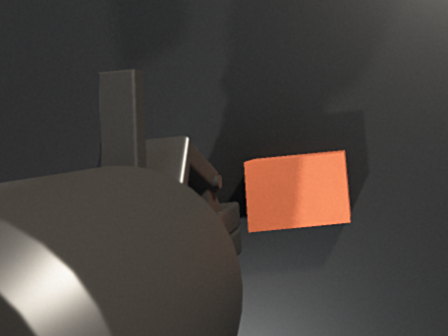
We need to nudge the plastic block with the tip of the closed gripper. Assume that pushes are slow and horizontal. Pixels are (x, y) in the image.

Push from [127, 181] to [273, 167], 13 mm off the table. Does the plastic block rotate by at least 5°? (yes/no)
yes
